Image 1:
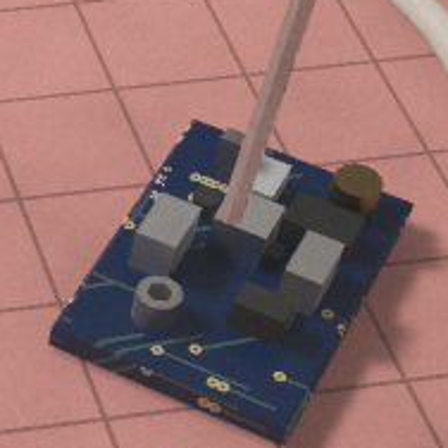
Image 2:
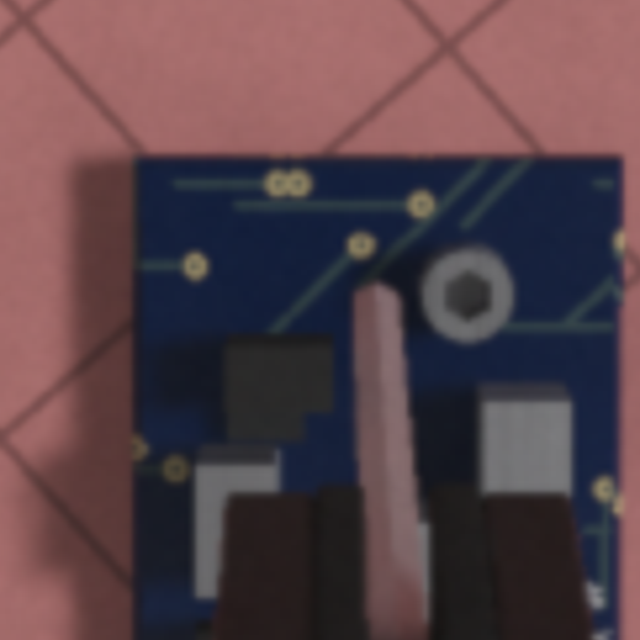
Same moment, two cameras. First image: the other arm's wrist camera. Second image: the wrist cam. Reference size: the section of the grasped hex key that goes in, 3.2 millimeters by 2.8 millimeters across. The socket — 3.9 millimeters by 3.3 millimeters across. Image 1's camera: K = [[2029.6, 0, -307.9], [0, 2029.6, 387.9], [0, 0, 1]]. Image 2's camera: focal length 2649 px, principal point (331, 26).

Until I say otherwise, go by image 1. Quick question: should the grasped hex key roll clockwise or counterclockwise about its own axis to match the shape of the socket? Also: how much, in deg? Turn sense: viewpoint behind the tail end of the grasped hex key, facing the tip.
Can't tell exactly from this view: somewhere between 15° clockwise and 14° counterclockwise. A closer look or another angle would help.

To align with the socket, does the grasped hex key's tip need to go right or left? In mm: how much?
left, 6.4 mm

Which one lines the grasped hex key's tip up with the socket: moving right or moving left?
left

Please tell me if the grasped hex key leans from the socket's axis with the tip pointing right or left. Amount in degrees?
left, 2°

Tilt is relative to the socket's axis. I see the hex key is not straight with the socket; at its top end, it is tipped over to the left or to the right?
It is tipped to the right.

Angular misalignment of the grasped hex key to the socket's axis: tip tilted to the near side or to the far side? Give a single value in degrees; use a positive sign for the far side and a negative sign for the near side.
-7

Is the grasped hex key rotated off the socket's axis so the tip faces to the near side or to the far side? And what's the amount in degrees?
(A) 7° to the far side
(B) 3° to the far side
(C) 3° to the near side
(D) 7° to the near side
D

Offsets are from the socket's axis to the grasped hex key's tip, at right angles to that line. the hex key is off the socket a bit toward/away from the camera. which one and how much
toward, 4.2 mm

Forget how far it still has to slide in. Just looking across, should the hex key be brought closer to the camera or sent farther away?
farther away
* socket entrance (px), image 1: (159, 292)
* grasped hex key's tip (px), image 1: (229, 219)
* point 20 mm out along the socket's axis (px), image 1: (187, 191)
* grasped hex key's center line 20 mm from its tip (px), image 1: (270, 96)
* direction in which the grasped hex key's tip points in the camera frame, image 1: [-0.08, 0.72, 0.69]
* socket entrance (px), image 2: (468, 295)
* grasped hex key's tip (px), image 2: (375, 305)
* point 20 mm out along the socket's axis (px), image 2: (485, 346)
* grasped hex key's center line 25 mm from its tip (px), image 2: (383, 437)
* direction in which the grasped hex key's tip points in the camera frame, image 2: [0.00, -0.19, 0.98]
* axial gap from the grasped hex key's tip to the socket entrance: 20.9 mm
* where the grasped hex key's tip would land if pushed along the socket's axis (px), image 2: (369, 257)
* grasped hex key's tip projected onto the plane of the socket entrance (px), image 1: (198, 324)

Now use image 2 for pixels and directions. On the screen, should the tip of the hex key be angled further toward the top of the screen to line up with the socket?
No

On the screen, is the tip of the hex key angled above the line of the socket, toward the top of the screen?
Yes
